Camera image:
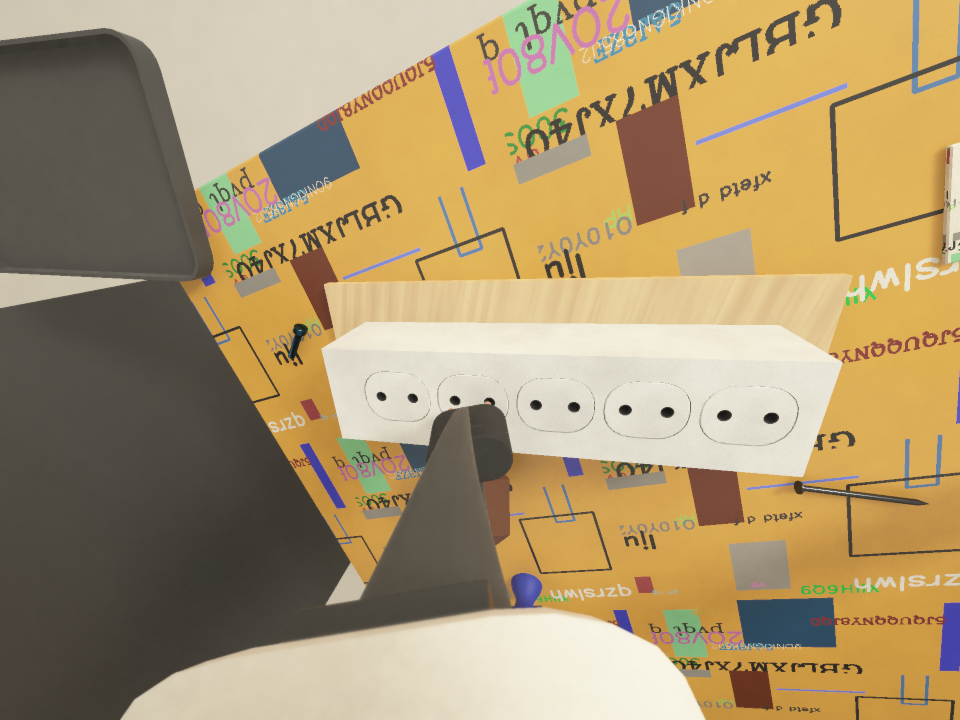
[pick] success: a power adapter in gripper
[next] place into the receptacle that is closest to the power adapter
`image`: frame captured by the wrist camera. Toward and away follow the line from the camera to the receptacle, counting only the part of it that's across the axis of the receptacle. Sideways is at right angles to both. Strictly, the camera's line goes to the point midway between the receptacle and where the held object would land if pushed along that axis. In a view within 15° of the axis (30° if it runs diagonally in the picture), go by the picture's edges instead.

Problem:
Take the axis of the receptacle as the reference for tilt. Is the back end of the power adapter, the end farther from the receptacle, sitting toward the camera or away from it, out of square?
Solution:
Toward the camera
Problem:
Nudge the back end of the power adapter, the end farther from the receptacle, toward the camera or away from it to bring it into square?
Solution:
Away from it
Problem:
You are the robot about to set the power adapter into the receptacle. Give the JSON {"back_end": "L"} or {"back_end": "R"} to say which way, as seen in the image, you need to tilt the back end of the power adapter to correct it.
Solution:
{"back_end": "L"}
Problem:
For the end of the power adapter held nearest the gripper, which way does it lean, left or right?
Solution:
right
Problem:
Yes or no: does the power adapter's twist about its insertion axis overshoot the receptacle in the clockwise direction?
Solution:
No
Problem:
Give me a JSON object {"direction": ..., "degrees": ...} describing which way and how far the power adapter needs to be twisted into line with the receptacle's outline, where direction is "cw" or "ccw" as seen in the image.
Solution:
{"direction": "cw", "degrees": 7}
